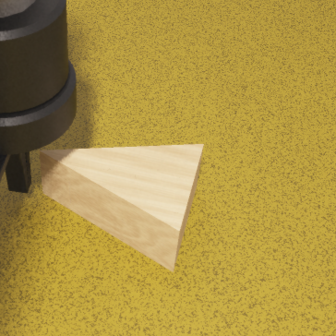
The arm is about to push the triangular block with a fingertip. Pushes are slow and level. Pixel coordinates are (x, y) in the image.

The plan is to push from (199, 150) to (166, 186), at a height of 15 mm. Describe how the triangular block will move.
It slides, and turns clockwise by about 20° (seen from above).
